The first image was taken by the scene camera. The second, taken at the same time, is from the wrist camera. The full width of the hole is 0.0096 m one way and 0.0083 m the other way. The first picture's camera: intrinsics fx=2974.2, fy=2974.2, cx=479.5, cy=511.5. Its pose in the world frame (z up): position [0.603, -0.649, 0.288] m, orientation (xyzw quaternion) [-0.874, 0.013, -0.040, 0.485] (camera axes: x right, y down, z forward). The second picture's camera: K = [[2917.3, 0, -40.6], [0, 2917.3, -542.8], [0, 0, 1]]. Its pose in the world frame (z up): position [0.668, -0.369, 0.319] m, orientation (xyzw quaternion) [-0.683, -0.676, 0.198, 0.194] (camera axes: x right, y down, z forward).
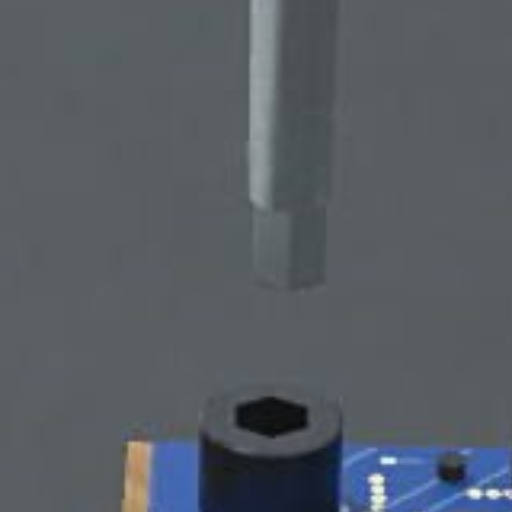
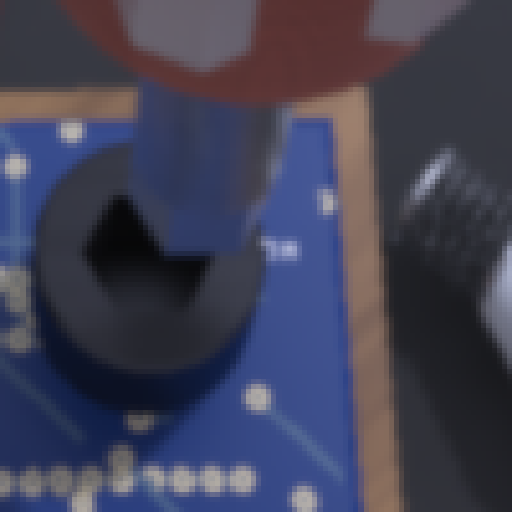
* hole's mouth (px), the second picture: x=149, y=251
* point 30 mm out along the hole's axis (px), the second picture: x=172, y=103
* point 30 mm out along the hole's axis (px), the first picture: x=277, y=176
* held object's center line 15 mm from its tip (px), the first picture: x=291, y=152
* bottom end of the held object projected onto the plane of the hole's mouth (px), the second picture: x=184, y=272
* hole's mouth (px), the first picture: x=271, y=416
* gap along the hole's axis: 16.9 mm
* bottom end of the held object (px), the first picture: x=288, y=274
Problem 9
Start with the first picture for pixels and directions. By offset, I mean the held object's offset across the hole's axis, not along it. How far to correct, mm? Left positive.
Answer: 1.4 mm
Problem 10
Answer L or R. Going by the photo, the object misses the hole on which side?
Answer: R
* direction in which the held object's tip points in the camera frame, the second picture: [0.02, 0.53, 0.85]
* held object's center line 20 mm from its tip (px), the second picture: x=217, y=87
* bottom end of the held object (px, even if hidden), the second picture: x=199, y=195
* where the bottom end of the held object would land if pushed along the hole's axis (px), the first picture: x=284, y=406
